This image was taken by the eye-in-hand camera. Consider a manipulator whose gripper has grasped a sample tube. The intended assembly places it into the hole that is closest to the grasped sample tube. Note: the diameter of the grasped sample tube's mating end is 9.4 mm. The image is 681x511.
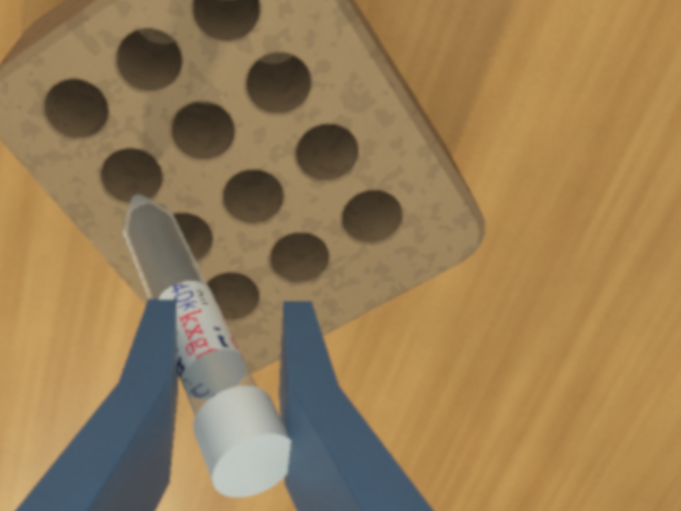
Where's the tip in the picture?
(137, 199)
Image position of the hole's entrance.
(131, 177)
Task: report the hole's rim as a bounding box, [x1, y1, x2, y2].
[100, 149, 162, 204]
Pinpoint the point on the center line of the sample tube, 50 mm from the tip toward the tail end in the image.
(222, 392)
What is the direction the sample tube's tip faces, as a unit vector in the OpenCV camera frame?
[-0.33, -0.50, 0.80]
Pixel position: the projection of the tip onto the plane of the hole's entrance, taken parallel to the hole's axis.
(139, 191)
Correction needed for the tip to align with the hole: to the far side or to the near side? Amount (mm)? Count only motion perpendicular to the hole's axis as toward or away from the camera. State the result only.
Near side, 2.7 mm
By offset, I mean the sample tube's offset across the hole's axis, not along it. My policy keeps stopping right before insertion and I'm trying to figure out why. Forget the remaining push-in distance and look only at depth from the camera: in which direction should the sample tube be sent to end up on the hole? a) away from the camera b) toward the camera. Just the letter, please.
b
